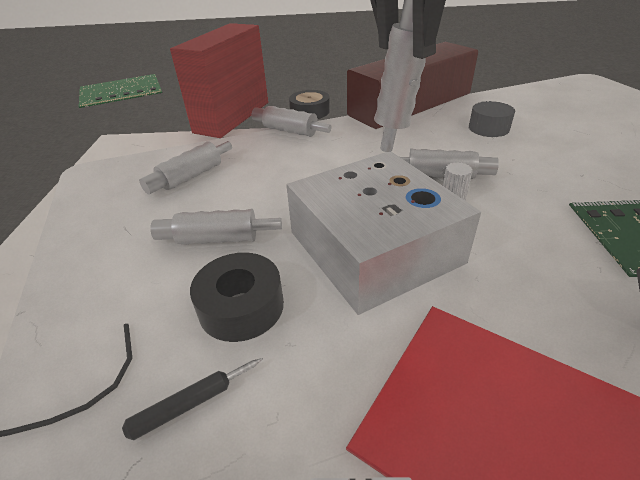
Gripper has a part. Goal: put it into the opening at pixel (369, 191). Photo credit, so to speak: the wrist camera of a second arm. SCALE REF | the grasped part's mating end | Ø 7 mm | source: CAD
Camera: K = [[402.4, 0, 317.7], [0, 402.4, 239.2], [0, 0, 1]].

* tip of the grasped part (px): (386, 149)
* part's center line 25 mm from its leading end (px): (395, 105)
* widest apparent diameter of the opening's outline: 15 px
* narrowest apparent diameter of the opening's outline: 8 px
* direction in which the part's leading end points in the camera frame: [-0.09, 0.76, 0.64]
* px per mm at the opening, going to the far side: 1.0
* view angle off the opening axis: 56.6 degrees
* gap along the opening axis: 12 mm
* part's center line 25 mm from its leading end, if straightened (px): (389, 105)
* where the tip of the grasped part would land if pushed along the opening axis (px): (384, 167)
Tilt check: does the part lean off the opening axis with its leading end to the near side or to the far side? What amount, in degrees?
near side, 1.4 degrees
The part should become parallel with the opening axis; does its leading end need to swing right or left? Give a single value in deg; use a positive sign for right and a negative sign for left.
7.3
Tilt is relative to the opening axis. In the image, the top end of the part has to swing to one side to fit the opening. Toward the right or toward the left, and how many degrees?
Toward the left, 7.3°
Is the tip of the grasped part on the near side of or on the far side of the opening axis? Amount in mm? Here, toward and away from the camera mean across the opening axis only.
far side, 25 mm
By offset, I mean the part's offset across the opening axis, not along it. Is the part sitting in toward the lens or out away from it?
out
